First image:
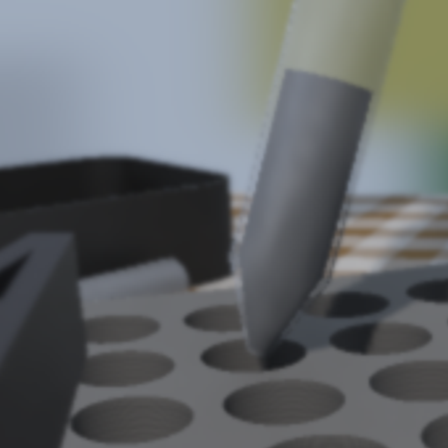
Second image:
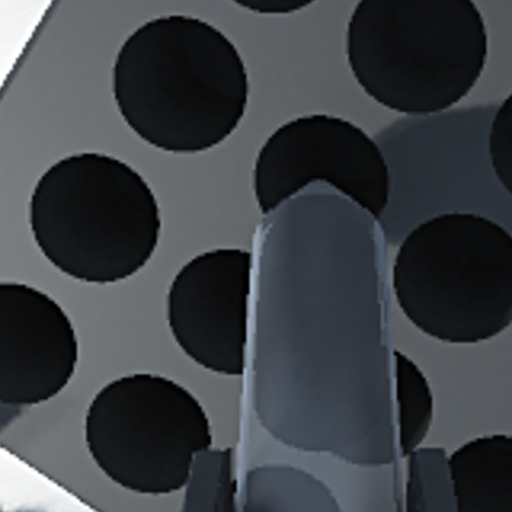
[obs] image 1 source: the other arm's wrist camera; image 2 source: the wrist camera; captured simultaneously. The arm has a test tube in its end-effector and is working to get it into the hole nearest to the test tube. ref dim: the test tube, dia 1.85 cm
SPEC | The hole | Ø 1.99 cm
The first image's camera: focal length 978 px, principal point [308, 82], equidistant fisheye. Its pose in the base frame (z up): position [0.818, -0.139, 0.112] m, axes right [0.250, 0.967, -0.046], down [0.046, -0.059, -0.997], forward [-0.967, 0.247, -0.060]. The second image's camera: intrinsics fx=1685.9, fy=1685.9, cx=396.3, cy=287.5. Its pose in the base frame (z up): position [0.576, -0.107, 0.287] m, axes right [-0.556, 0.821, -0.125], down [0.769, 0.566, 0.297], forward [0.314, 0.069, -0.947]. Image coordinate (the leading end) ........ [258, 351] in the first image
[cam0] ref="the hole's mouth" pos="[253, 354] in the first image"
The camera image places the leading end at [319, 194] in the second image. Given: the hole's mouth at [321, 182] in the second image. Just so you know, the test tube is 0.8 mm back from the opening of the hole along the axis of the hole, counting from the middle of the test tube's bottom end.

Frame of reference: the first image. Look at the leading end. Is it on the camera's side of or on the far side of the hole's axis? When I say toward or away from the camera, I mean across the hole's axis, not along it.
Camera's side
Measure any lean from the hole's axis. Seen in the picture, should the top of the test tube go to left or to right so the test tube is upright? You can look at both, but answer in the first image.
left
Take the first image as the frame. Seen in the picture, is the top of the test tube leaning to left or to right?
right
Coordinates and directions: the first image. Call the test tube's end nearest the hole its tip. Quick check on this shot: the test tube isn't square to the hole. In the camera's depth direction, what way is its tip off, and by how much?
Away from the camera, 4°
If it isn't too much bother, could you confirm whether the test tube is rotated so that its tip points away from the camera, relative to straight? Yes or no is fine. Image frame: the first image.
Yes
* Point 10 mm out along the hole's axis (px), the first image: [250, 302]
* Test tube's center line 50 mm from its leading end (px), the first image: [327, 88]
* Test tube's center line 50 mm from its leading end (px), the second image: [319, 393]
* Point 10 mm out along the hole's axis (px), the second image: [309, 199]
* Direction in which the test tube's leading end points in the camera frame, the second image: [-0.04, -0.53, 0.85]
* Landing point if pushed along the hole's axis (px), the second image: [320, 192]
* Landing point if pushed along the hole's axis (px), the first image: [258, 355]
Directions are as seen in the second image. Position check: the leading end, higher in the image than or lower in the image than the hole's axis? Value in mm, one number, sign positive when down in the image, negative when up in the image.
1.5
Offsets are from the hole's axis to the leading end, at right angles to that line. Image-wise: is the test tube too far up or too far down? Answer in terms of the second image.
Too far down
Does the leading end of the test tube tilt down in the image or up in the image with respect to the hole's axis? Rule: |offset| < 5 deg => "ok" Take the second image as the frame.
Up
